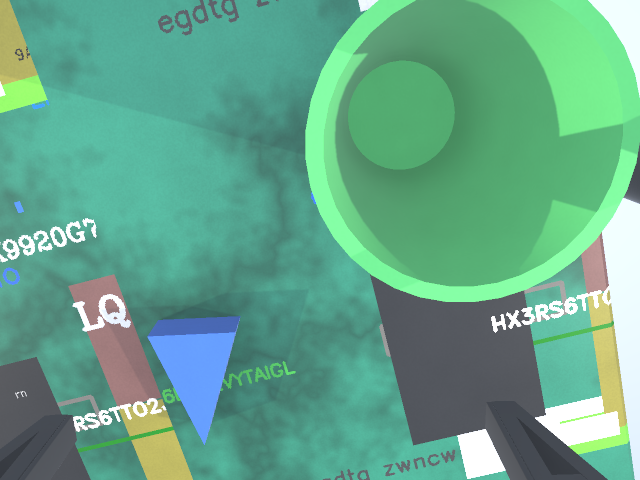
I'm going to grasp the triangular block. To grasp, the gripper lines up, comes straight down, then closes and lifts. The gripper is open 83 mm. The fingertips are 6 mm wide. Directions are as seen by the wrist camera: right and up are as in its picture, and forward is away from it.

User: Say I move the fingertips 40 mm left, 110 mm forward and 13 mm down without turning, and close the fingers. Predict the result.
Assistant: It's held firmly, and lifts cleanly.

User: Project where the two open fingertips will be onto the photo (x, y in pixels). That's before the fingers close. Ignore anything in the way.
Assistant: (96, 367) and (304, 360)

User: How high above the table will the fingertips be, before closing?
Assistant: 9 mm
